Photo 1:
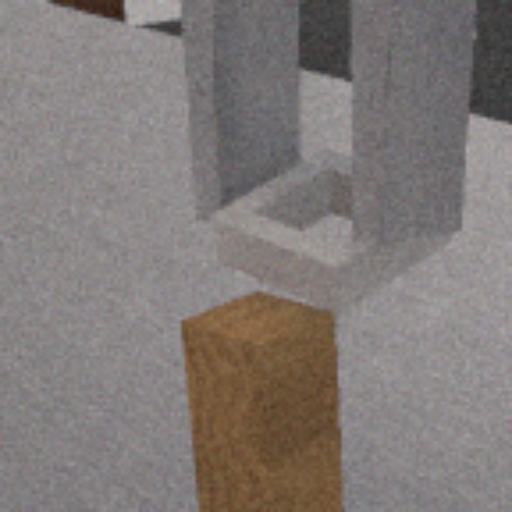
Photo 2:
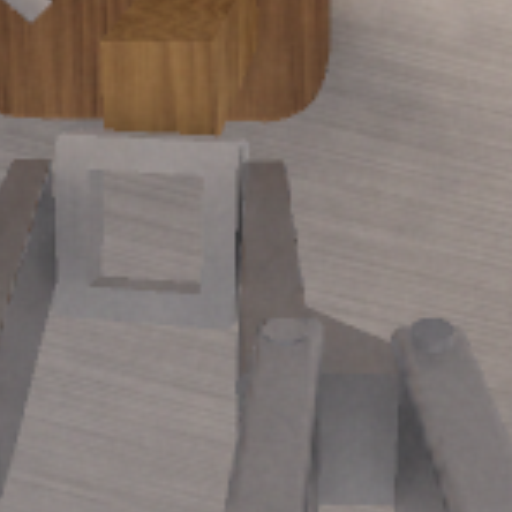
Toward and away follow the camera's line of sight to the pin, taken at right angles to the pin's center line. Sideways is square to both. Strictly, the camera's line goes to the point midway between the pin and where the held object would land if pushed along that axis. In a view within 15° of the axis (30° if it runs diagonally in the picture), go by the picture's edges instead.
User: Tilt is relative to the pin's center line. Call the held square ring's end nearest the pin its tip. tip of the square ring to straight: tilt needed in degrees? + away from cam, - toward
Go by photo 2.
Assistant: -6°
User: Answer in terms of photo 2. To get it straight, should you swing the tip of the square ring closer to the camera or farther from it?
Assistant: closer
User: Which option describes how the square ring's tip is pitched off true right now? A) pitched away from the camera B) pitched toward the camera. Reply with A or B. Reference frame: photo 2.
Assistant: A
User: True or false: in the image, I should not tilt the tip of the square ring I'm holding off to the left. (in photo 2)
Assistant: False
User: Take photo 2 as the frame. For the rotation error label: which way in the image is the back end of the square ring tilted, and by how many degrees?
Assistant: Left, 10°
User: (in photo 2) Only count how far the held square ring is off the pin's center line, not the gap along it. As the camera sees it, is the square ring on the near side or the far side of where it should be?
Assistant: the far side
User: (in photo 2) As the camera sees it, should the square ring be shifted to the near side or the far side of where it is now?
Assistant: the near side
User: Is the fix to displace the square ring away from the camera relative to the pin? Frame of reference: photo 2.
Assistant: No
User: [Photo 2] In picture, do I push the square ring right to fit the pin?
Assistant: No
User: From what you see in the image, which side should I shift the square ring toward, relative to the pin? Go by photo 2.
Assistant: The left
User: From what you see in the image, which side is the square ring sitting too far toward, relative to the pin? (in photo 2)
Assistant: The right
